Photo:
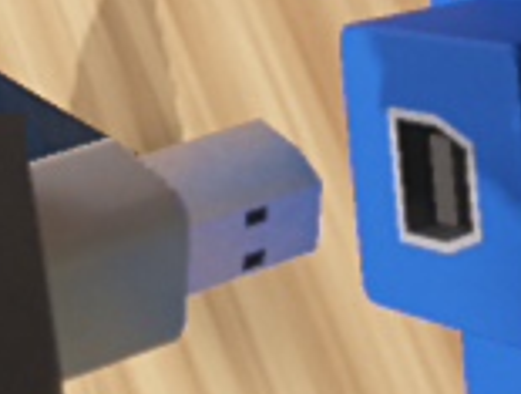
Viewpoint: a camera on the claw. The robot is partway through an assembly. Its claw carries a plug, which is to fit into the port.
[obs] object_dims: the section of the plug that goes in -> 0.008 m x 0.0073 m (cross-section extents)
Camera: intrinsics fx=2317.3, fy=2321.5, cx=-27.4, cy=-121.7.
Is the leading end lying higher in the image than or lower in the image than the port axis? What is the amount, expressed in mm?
Higher, 1.9 mm

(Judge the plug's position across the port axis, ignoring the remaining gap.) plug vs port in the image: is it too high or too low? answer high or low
high

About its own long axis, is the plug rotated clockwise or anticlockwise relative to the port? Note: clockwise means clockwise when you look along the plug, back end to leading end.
Clockwise

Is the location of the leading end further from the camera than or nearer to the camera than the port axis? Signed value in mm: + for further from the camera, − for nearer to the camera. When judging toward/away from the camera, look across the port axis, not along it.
1.8
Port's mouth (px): [434, 182]
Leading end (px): [290, 189]
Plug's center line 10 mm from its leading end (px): [172, 229]
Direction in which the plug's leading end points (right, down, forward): [0.87, -0.21, 0.45]
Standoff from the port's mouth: 10.8 mm
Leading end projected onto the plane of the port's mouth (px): [413, 160]
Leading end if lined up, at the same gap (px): [311, 212]
